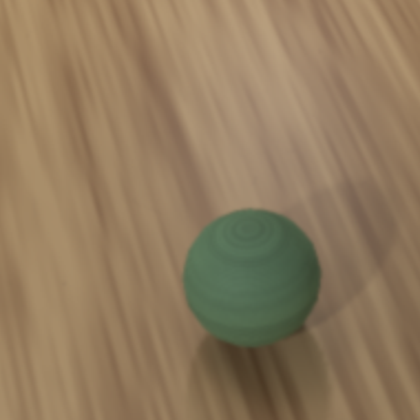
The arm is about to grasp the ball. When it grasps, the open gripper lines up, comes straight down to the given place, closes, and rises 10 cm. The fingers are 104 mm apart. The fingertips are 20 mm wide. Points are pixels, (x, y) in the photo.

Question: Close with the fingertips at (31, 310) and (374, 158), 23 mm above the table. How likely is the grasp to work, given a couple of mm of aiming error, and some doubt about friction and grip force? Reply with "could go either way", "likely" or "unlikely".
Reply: could go either way
